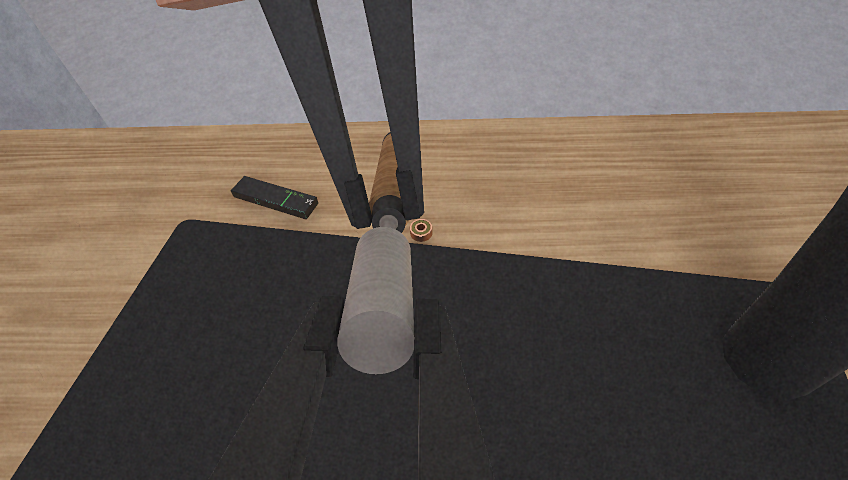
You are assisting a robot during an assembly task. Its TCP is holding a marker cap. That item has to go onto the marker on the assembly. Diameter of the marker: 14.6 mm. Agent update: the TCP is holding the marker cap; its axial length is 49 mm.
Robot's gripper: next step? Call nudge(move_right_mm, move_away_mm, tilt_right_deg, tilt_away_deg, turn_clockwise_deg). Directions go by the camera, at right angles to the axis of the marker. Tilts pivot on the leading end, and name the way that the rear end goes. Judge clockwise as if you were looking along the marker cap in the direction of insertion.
nudge(0.6, 3.8, -1, 2, 0)
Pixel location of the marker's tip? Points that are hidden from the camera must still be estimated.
(387, 232)
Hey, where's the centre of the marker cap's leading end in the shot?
(383, 251)
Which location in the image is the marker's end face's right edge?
(393, 232)
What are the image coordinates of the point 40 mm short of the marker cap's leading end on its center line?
(378, 321)
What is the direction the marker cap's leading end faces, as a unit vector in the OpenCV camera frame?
[-0.05, -0.39, 0.92]
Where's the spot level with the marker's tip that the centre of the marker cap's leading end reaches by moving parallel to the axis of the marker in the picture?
(387, 222)
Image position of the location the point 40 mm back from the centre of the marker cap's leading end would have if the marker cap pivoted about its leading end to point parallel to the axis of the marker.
(374, 326)
